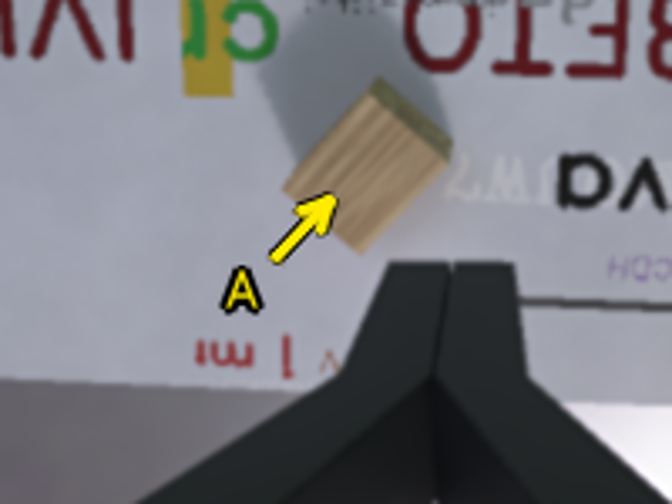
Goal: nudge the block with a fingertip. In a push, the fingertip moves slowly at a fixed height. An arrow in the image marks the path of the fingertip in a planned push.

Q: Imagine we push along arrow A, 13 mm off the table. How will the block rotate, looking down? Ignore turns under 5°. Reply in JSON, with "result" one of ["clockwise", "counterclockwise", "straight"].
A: {"result": "straight"}
